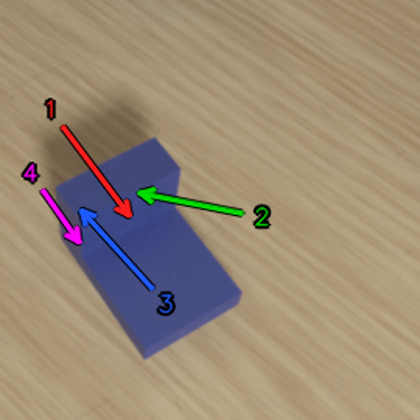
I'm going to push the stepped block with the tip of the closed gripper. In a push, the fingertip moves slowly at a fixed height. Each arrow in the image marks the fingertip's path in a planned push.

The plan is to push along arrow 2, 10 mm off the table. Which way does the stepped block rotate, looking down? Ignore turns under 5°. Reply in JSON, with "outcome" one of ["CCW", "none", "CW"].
{"outcome": "CCW"}
